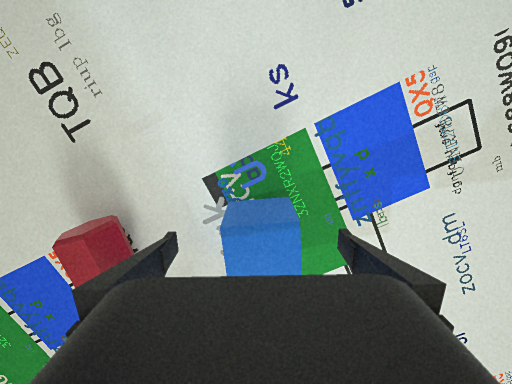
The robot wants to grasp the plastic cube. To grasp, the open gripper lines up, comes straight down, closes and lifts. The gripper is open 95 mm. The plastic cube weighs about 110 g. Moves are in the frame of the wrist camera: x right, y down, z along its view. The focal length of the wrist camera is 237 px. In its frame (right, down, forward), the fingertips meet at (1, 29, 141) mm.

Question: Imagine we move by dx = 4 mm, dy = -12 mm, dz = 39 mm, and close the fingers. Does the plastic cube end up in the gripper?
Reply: Yes.

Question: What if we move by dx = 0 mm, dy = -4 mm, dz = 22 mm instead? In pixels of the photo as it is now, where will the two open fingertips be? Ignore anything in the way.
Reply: (188, 229) and (326, 227)

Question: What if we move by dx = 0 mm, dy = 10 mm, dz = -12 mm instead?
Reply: (170, 265) and (344, 262)
